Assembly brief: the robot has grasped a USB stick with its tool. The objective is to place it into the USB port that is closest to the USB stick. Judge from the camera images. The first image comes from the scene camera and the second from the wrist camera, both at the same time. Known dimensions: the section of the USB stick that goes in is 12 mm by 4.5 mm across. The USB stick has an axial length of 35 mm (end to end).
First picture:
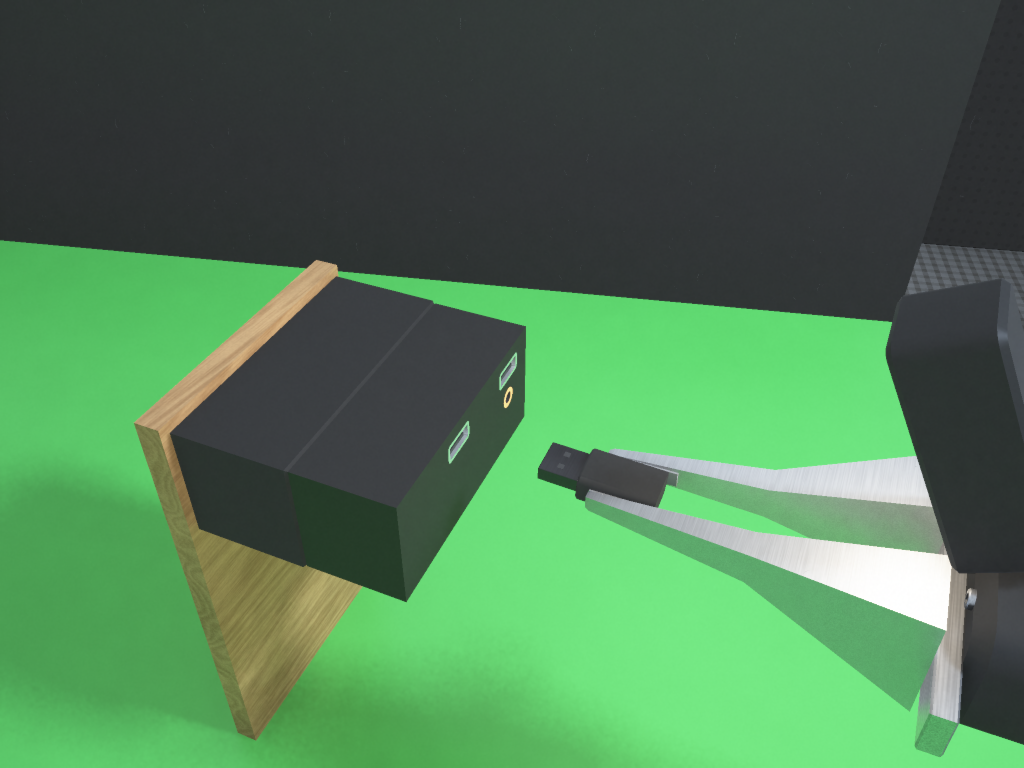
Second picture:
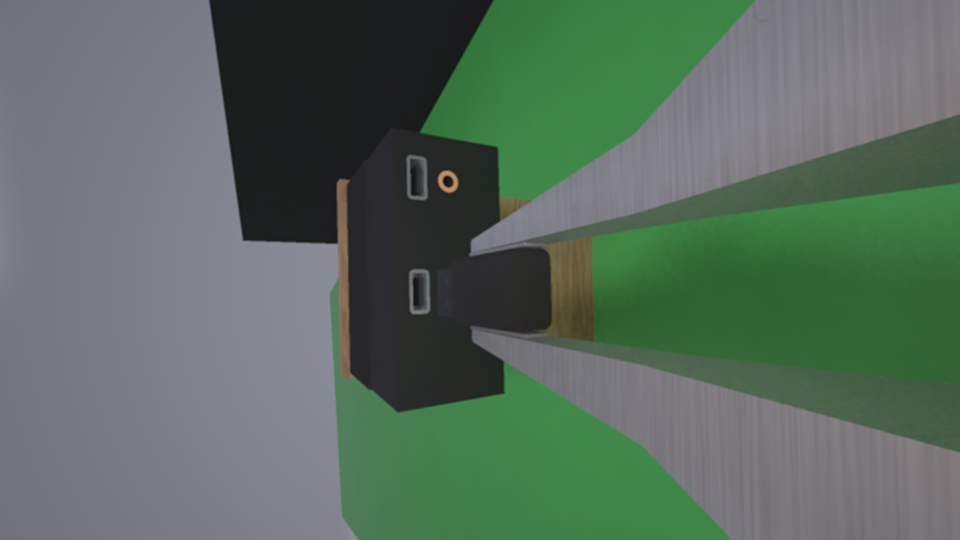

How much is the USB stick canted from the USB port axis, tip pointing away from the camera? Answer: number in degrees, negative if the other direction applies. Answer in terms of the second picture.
-3
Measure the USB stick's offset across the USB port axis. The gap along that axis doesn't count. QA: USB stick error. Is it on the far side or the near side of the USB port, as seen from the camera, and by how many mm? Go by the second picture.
Near side, 3.7 mm
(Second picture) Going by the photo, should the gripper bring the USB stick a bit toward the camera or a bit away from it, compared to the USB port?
A bit away from the camera, 3.7 mm.
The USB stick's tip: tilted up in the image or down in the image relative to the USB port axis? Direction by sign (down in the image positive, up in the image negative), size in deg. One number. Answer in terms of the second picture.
1
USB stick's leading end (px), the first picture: [544, 459]
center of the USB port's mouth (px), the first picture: [458, 442]
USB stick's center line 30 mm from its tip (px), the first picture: [644, 492]
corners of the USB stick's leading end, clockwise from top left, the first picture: [552, 441], [551, 452], [536, 478], [538, 467]
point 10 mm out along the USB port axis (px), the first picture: [489, 451]
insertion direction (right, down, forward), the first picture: [-0.92, -0.25, 0.30]
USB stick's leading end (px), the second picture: [444, 292]
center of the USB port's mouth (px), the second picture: [419, 291]
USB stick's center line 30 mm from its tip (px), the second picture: [516, 289]
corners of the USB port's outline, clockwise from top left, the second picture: [412, 273], [426, 273], [426, 310], [413, 310]
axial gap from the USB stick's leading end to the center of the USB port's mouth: 27.9 mm
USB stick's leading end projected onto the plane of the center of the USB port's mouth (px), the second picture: [408, 293]
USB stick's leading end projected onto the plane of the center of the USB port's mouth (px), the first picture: [457, 433]
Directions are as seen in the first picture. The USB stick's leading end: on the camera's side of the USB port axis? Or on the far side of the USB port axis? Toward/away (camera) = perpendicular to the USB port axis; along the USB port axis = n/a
camera's side
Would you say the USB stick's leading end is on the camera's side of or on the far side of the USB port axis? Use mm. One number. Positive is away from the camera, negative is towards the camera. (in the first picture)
-2.9
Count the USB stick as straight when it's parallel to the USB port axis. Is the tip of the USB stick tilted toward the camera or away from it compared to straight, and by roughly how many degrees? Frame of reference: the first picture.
Toward the camera, 2°
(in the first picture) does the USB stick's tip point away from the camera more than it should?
no
